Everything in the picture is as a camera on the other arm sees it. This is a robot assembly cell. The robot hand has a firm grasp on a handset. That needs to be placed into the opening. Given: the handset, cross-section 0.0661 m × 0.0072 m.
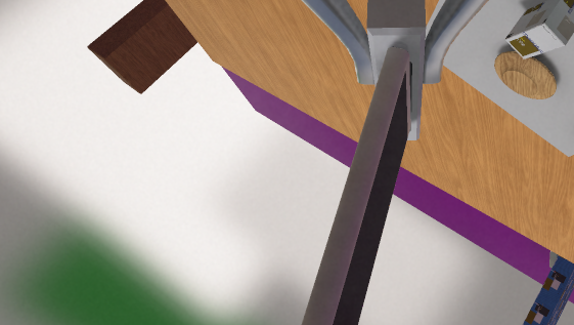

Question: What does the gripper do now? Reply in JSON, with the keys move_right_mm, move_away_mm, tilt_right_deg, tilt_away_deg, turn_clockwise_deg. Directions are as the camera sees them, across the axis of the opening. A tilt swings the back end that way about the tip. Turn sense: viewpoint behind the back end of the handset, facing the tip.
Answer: {"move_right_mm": 0.3, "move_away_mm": 9.9, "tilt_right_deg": 15, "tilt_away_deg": 0, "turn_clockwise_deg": 1}
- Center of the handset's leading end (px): [400, 93]
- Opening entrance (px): [401, 102]
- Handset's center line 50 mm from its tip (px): [361, 230]
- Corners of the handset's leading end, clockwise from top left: [386, 45], [409, 50], [410, 128], [394, 124]
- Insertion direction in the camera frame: [0.02, -0.89, 0.45]
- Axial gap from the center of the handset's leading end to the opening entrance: 0.1 cm
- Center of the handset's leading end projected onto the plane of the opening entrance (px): [400, 91]
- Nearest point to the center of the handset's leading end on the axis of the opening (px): [401, 104]
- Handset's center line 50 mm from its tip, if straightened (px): [401, 236]
